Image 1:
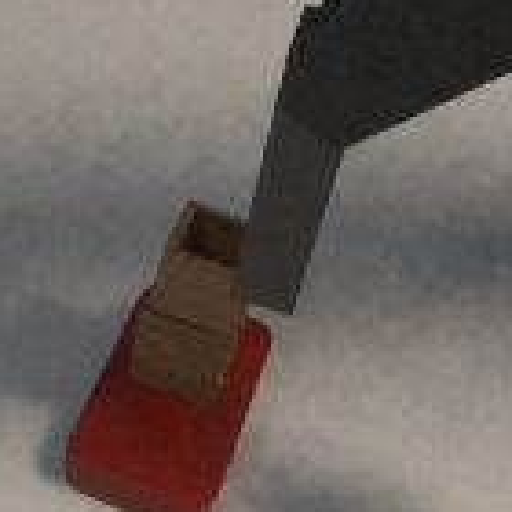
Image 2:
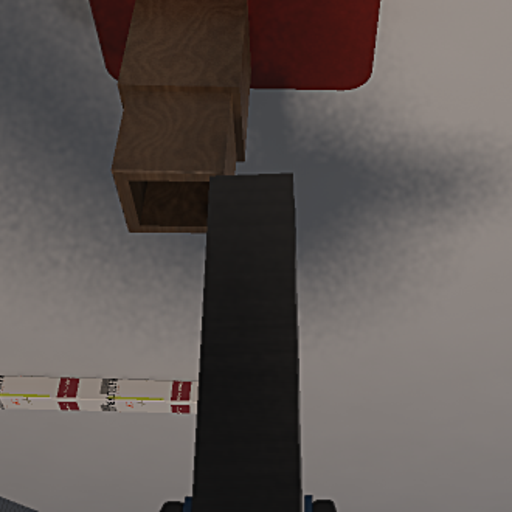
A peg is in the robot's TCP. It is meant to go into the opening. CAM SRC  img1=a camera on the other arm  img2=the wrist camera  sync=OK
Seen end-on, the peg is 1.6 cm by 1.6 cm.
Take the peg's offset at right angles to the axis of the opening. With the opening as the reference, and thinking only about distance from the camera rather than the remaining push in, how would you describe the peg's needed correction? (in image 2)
Further from the camera

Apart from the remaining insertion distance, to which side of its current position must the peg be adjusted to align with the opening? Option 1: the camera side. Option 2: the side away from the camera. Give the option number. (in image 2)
2

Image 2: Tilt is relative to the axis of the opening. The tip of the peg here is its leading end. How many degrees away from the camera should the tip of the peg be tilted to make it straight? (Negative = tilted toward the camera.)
2°

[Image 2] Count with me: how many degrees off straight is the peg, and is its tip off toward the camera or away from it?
2 degrees, toward the camera.

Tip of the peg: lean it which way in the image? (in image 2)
Right
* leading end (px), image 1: (267, 283)
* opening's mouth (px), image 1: (216, 238)
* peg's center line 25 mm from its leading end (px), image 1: (286, 216)
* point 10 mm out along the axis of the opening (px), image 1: (223, 213)
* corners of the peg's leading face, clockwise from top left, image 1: (244, 253), (304, 270), (291, 316), (229, 297)
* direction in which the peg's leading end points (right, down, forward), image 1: [-0.06, 0.66, 0.75]
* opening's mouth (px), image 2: (173, 204)
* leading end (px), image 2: (254, 197)
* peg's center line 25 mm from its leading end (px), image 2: (252, 312)
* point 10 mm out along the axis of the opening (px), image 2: (168, 242)
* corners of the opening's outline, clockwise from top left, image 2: (128, 180), (210, 181), (215, 226), (139, 225)
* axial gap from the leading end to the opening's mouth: 10.3 mm
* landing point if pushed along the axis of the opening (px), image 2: (256, 156)
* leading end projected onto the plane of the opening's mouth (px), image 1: (258, 309)
